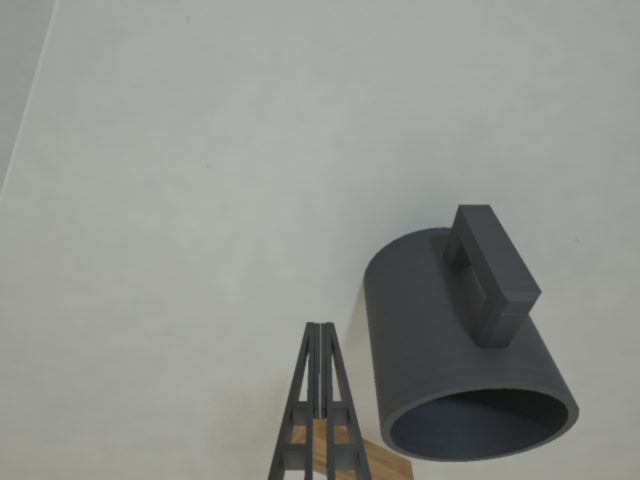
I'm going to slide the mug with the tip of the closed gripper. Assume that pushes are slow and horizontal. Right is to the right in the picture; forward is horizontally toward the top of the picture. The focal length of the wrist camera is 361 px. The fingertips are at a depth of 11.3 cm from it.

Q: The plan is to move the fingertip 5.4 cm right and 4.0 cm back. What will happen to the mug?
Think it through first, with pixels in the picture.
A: The push goes from (320, 328) to (459, 390).
In the picture, it goes mostly right.
The center of mass is at (448, 322). Projected to the push's height, it's at (471, 396).
The push's line passes through the center of mass.
Pushing right, through the center of mass, slides it with almost no turn.
Answer: It slides along with almost no turn.
